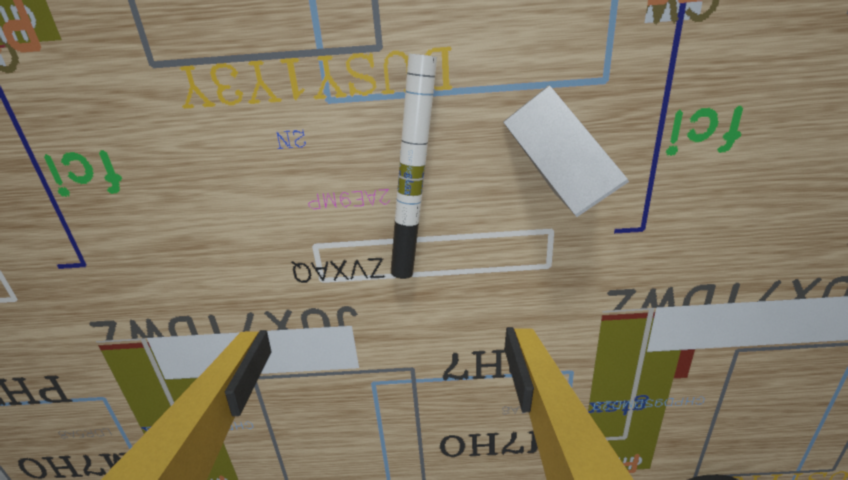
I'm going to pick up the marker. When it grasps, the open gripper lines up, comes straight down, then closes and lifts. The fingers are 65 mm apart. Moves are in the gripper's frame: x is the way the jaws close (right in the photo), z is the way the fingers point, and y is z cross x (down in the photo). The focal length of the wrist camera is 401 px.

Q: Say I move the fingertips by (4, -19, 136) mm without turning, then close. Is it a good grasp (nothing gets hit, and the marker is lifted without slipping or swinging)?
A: No

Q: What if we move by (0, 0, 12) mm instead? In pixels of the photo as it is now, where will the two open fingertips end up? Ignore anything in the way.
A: (283, 314) and (497, 312)
